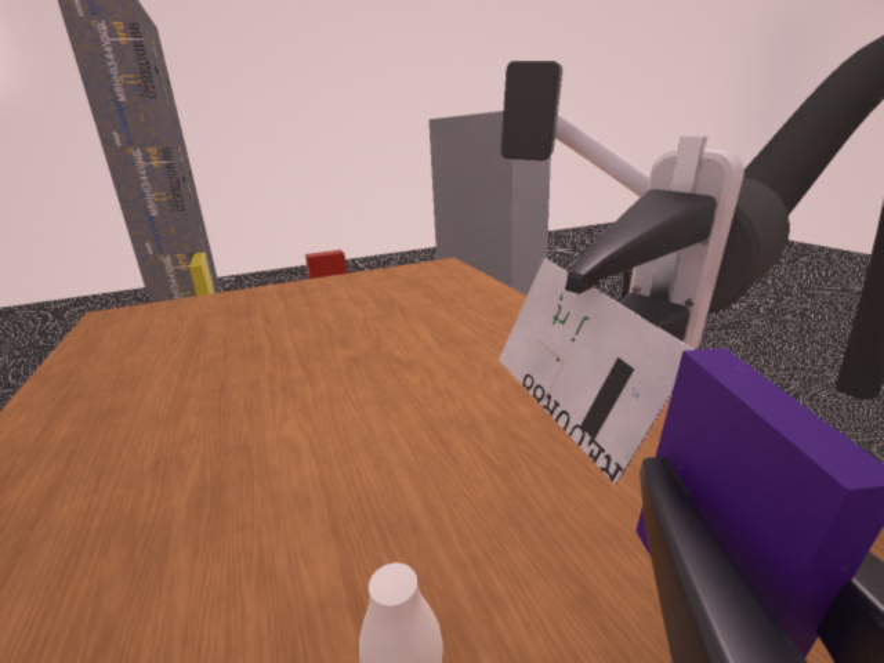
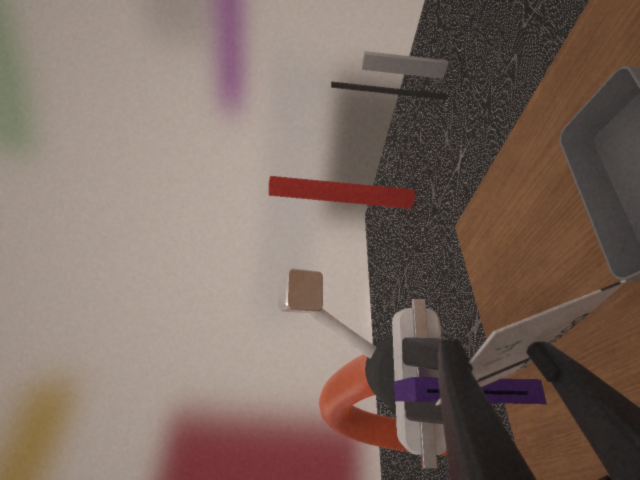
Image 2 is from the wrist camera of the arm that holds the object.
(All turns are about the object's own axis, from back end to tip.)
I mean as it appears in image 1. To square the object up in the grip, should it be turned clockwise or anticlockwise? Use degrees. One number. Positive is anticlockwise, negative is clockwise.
20
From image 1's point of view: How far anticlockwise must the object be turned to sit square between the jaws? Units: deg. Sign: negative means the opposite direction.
20
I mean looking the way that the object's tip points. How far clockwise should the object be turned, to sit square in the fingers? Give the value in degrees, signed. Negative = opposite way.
20
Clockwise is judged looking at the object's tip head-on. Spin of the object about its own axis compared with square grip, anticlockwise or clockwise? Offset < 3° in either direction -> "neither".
Clockwise
